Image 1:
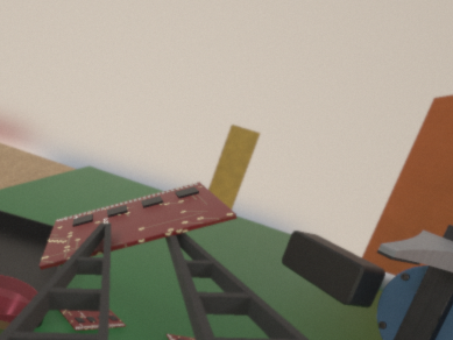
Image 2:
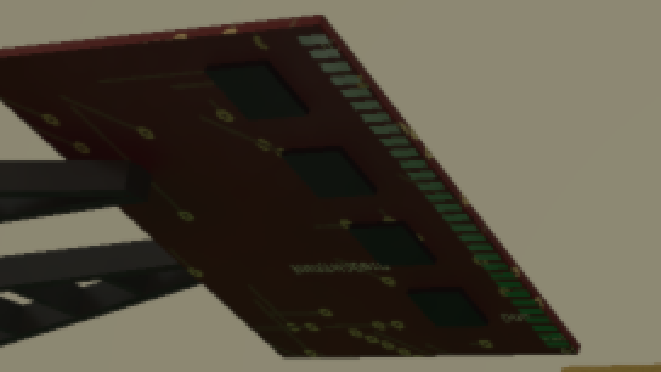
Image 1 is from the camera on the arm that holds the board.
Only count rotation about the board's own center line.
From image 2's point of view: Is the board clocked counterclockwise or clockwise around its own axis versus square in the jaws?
Clockwise

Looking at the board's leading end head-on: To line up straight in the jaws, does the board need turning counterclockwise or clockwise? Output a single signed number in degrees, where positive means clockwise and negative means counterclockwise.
-16.7

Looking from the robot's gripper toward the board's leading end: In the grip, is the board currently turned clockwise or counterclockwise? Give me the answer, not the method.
Counterclockwise
